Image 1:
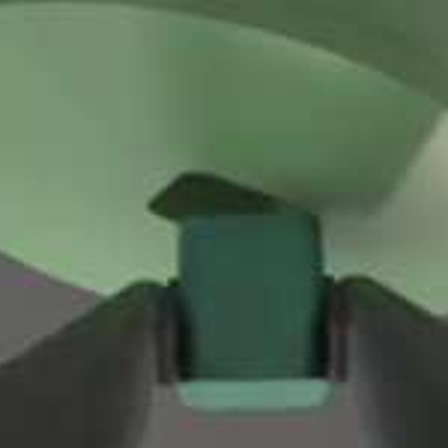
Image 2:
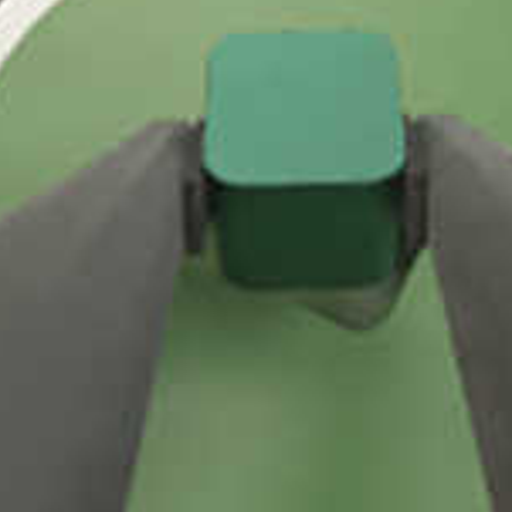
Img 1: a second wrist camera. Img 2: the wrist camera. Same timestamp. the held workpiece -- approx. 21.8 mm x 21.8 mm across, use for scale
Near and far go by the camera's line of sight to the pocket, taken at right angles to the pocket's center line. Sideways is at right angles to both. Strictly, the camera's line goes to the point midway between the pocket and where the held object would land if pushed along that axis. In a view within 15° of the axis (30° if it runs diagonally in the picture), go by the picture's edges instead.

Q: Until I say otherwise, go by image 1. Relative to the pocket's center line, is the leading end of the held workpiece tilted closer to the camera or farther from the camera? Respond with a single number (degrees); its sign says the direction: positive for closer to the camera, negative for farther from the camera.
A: +1
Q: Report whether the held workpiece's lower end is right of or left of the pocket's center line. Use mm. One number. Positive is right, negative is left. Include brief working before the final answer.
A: Leading end at (250, 239), pocket at (226, 212)
Gap along the axis ≈ 3.6 mm
Pushed straight in, it lands at (254, 219)
Its miss has a component of 28.1 px right
Scale that way ≈ 6.25 px/mm
Offset = 28.1 / 6.25 = 4.5 mm
Answer: +4.5
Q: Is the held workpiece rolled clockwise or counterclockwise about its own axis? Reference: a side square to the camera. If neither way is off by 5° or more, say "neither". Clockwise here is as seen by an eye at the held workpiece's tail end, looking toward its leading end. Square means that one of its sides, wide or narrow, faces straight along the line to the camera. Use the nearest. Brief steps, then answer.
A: Across its leading end, its midline runs from (181, 240) to (318, 237)
Square to the camera, that would run from (181, 240) to (318, 237)
So it's rolled about 0°
Answer: neither
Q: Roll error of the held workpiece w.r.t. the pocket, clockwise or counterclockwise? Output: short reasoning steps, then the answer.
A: Across its leading end, its midline runs from (181, 240) to (318, 237)
Matched to the pocket, that would run from (186, 229) to (309, 247)
So it's rolled about 27° counterclockwise
Answer: counterclockwise
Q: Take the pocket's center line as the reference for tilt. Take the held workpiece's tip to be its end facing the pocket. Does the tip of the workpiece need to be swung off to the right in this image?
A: Yes.
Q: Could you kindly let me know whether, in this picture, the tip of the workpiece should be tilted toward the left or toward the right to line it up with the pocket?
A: The tip should be tilted toward the right.
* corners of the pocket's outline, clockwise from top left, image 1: (138, 209), (191, 164), (322, 214), (256, 252)
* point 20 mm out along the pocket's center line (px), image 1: (201, 329)
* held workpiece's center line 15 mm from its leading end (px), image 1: (251, 330)
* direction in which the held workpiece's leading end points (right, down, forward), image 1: [0.01, -0.82, 0.58]
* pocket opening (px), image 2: (333, 238)
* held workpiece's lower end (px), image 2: (305, 217)
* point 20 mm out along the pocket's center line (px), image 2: (369, 161)
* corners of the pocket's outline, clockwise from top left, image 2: (295, 140), (441, 212), (374, 343), (217, 262)
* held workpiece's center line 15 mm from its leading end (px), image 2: (304, 153)
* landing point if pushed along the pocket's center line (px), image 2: (299, 229)
